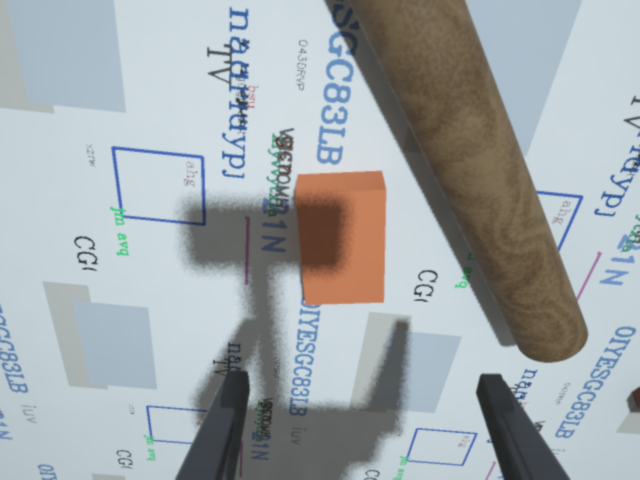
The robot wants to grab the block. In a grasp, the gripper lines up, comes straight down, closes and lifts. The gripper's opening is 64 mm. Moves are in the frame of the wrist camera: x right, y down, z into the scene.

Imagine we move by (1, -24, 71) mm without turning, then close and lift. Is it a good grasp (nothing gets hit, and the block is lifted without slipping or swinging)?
Yes
